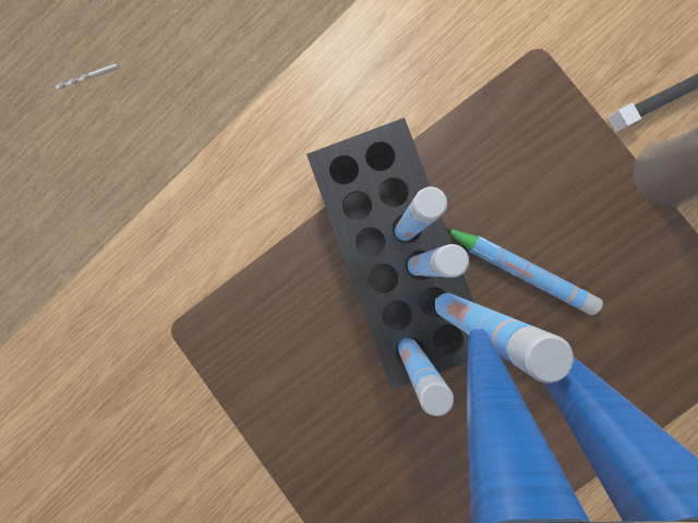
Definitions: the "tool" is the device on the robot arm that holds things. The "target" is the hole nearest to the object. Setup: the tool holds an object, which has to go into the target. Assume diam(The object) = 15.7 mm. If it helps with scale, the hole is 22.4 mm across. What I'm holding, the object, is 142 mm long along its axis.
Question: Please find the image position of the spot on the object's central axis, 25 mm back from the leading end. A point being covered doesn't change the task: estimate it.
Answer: [445, 304]
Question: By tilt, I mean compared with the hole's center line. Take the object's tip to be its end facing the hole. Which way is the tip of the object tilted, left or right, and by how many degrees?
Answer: Left, 4 degrees
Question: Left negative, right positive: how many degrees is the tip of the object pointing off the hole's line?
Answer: -4°
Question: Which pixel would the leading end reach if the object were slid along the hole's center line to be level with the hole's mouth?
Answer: [433, 298]
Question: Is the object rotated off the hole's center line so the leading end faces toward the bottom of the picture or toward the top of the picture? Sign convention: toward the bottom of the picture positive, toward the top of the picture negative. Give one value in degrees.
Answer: -3
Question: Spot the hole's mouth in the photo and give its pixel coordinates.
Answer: [434, 302]
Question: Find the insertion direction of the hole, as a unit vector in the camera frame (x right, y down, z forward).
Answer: [0.05, 0.03, 1.00]
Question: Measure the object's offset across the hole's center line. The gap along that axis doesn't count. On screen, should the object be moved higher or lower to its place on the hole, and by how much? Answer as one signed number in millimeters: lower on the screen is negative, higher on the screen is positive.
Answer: -2.7 mm
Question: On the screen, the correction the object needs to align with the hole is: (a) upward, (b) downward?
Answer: (b) downward
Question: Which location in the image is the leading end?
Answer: [435, 299]
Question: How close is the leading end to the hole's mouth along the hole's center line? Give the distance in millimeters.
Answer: Hard to tell when looking along the axis: about 4 to 32 mm. A side view would help.
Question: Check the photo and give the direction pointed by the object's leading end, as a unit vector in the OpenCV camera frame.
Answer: [-0.01, -0.03, 1.00]
